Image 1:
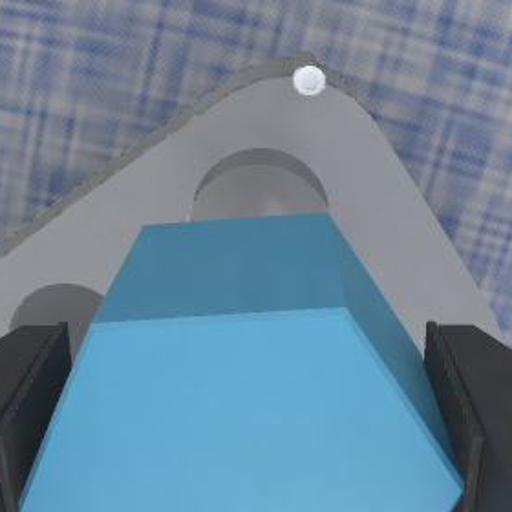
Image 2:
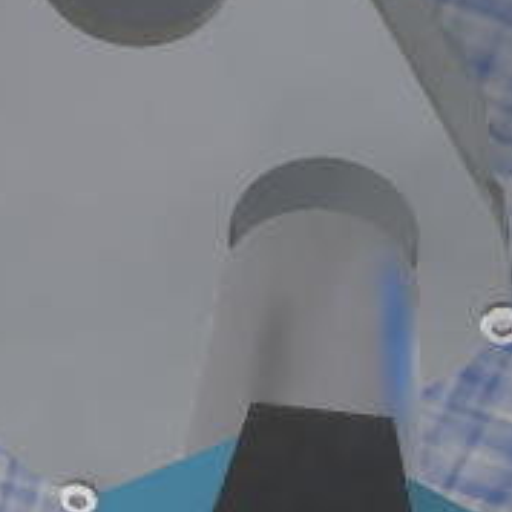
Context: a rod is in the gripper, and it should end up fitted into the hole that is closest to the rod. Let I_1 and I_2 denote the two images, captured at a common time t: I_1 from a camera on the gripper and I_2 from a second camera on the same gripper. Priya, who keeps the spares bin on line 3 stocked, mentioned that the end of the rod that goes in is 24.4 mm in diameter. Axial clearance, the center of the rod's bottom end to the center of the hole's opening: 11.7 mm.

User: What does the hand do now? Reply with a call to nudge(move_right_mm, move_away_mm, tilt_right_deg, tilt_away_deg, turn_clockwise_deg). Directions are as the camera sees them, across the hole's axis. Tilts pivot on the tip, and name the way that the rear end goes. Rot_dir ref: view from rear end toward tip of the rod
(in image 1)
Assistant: nudge(0.0, 0.0, 0, 0, 0)
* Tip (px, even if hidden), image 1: [259, 233]
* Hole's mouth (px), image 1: [260, 215]
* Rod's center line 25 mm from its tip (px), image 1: [254, 283]
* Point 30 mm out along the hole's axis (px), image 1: [256, 268]
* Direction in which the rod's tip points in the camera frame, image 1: [0.00, -0.42, 0.91]
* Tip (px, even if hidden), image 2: [319, 289]
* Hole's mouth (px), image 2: [324, 243]
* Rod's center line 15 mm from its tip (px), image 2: [312, 358]
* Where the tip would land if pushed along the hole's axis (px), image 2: [324, 243]
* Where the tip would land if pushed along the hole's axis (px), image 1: [260, 215]
